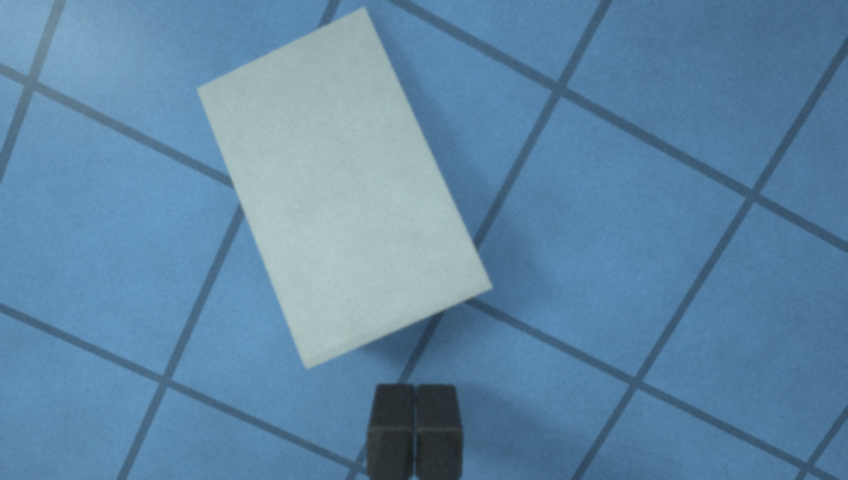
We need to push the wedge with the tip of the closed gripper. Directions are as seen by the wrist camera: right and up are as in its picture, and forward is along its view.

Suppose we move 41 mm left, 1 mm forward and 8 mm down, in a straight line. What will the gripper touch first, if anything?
Nothing
